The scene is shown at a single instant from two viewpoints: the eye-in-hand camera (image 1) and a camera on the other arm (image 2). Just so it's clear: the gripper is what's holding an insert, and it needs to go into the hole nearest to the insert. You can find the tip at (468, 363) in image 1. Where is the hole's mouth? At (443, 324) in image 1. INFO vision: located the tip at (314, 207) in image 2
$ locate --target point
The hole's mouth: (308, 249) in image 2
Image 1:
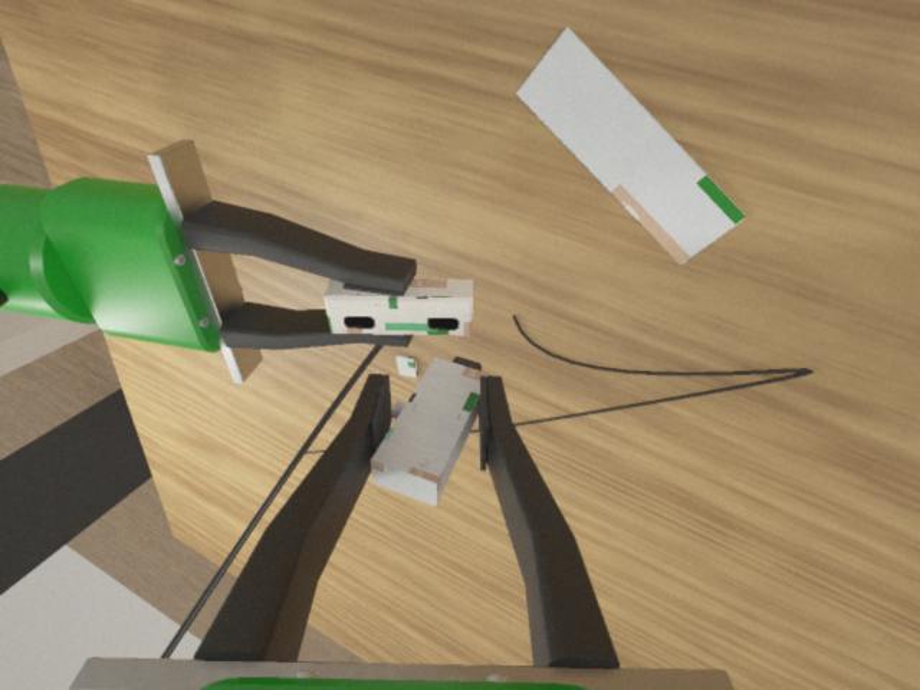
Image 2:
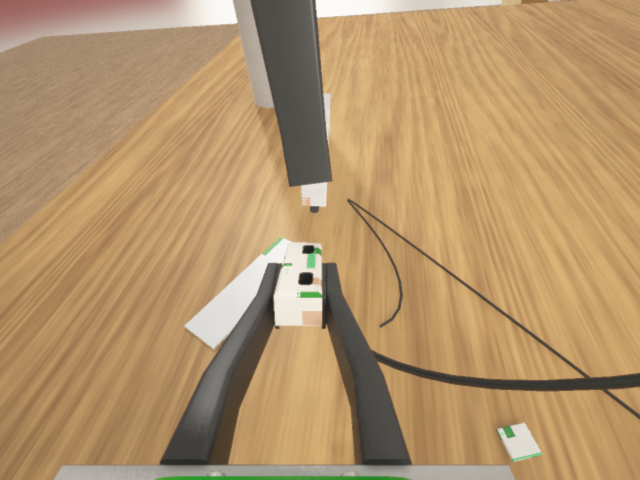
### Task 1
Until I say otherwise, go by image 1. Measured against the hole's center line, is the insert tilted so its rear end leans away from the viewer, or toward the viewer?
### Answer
Away
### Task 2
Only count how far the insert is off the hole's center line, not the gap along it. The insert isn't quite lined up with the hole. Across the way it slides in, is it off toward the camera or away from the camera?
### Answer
away
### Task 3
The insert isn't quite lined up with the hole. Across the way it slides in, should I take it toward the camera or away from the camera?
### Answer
toward
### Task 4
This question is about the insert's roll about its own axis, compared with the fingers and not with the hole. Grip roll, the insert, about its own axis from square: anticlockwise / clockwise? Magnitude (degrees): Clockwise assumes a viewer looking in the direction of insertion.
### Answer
3 degrees clockwise
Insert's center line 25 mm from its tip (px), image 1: (444, 406)
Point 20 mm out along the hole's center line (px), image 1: (441, 354)
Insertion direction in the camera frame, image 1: [0.01, -0.62, 0.78]
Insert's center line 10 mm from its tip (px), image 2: (314, 192)
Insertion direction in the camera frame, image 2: [0.00, 0.95, 0.32]
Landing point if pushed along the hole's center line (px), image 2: (315, 242)
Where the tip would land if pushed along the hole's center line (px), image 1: (468, 330)
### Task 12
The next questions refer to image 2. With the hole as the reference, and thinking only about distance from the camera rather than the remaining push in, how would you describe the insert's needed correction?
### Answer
Closer to the camera
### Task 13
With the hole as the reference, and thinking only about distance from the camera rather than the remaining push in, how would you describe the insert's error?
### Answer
Further from the camera than the target
